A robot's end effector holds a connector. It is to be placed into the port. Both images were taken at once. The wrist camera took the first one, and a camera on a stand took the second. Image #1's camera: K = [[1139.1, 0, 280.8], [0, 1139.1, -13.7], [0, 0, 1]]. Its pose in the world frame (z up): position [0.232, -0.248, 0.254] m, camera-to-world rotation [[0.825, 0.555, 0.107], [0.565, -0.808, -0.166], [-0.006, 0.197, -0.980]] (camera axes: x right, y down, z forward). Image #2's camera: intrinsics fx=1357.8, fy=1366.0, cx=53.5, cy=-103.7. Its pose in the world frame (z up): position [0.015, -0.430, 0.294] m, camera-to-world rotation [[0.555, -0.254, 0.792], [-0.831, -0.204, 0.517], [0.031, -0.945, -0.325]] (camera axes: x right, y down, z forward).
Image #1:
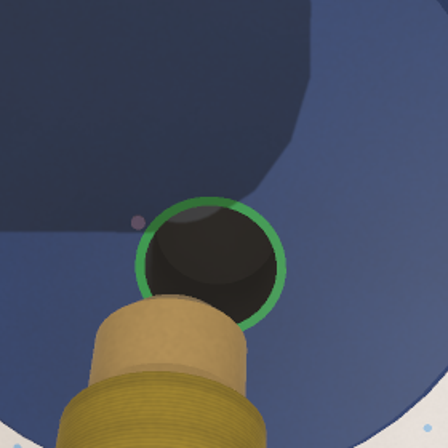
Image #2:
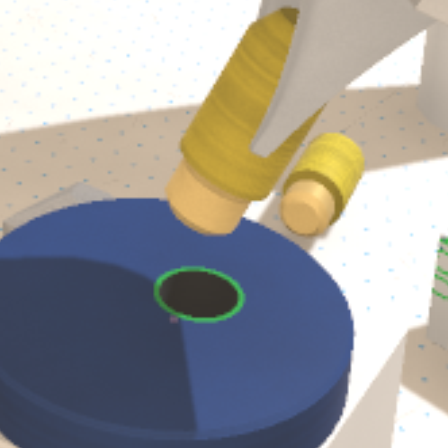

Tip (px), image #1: (173, 327)
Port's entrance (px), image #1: (210, 267)
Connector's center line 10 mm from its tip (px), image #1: (166, 401)
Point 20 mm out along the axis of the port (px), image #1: (199, 338)
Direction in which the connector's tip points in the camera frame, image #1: [0.00, -0.60, 0.80]
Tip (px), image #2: (194, 216)
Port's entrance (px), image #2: (198, 293)
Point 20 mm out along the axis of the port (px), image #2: (204, 219)
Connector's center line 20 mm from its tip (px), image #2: (237, 146)
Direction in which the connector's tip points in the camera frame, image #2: [-0.45, 0.85, 0.28]
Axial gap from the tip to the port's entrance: 22.6 mm
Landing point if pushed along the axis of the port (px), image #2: (188, 301)
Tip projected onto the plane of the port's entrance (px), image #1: (188, 248)
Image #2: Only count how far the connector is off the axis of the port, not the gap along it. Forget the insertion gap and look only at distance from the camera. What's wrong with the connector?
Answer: Too close to the camera.
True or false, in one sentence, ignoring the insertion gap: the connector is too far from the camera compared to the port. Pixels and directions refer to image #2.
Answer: False, it is not too far from the camera.
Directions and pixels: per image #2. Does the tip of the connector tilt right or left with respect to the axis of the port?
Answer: Left
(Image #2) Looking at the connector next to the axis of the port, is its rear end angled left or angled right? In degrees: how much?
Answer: 25 degrees right
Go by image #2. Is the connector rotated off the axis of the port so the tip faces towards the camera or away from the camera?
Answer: Towards
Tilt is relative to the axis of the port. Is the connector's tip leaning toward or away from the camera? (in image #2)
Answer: It's leaning toward the camera.
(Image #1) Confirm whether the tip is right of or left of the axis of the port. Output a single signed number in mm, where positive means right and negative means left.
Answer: -3.5
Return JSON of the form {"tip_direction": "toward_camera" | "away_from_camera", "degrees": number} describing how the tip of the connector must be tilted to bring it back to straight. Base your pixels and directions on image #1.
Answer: {"tip_direction": "away_from_camera", "degrees": 25}
